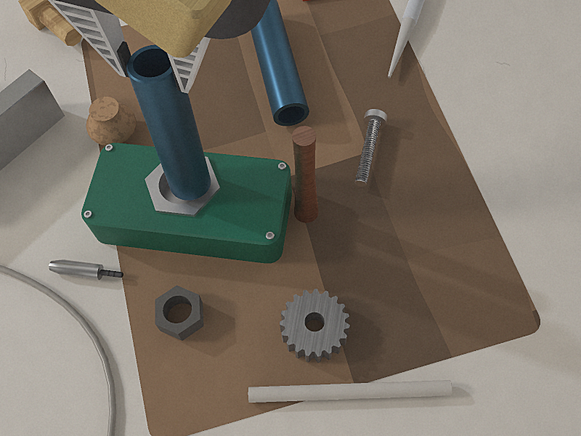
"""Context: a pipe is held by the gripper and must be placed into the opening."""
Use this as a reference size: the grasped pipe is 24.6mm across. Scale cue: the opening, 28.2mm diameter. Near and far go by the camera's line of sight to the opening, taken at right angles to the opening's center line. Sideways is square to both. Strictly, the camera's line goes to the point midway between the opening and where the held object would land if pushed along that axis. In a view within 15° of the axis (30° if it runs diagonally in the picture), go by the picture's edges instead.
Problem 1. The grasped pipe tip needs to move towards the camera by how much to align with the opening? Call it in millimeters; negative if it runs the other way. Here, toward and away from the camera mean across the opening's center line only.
-4
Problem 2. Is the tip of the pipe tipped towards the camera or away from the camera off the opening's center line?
towards
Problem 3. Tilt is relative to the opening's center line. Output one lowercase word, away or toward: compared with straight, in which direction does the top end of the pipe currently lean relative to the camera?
away
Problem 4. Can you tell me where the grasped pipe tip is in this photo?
[190, 182]
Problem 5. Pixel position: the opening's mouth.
[182, 183]
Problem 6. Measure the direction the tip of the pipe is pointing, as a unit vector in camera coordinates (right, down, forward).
[0.05, 0.52, 0.86]
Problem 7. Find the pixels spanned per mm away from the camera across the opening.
1.4
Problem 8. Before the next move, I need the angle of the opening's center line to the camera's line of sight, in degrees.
31.8 degrees
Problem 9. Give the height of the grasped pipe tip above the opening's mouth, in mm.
3 mm
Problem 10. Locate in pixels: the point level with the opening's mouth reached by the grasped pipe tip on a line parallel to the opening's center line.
[191, 185]
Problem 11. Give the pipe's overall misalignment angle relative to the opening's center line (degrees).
4.4 degrees
